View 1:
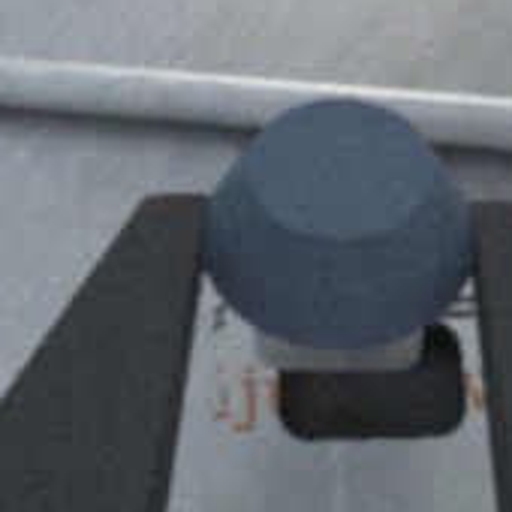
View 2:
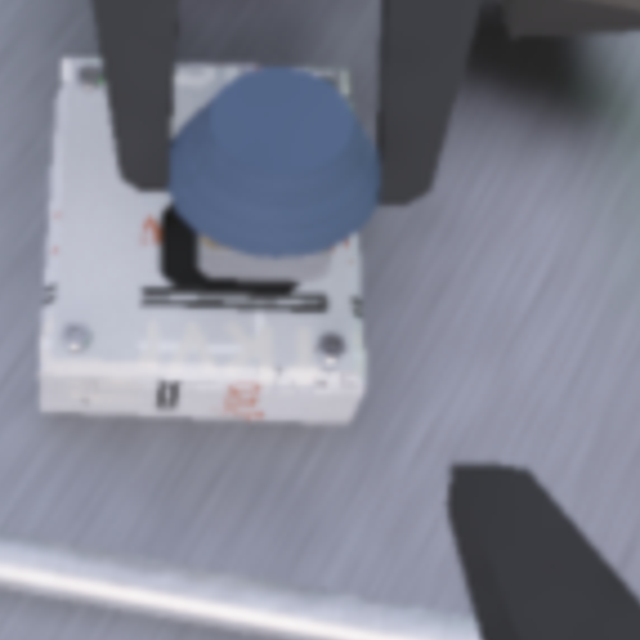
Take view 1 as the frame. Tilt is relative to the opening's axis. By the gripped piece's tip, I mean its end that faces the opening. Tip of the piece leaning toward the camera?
No

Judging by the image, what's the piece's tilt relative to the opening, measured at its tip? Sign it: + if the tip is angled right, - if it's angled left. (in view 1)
-2°

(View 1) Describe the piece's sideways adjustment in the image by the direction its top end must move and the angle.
Left, 2°

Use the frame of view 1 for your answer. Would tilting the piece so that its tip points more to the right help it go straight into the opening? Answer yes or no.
yes

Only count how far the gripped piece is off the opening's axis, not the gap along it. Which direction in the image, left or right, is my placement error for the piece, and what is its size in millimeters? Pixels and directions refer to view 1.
Left, 4.1 mm

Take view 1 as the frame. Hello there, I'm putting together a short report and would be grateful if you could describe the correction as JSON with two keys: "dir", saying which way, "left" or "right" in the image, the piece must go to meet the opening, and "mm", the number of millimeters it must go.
{"dir": "right", "mm": 4.1}

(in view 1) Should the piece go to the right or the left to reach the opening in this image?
The right

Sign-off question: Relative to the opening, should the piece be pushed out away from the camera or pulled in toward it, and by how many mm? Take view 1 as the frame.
In toward the camera, 3.6 mm

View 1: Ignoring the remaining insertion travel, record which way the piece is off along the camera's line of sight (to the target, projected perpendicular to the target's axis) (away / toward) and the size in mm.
Away, 3.6 mm

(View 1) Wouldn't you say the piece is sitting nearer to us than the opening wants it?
No
